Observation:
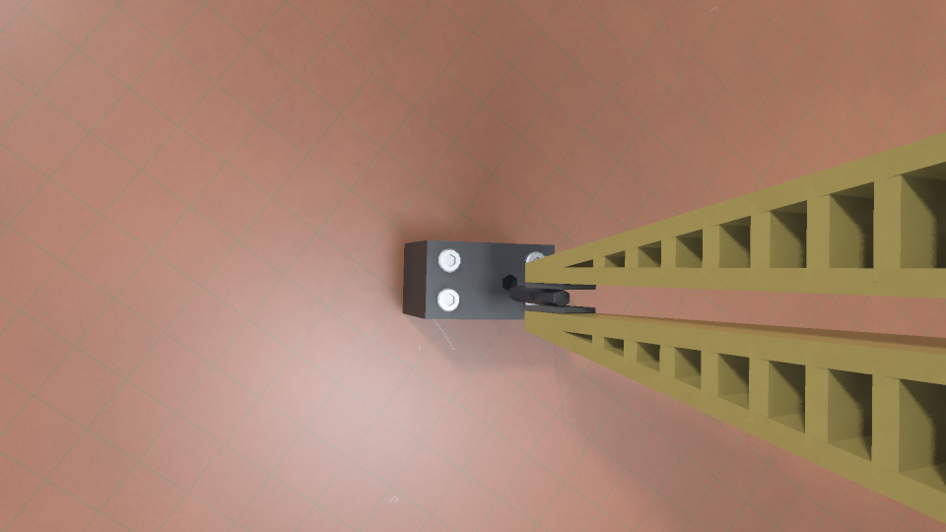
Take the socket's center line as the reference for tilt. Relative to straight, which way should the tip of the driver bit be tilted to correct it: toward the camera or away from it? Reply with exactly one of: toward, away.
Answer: toward
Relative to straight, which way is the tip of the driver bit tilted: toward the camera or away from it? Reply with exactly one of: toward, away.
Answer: away
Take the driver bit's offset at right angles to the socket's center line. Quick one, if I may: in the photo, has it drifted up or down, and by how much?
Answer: Down, 3 mm
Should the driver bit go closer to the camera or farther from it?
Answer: Closer
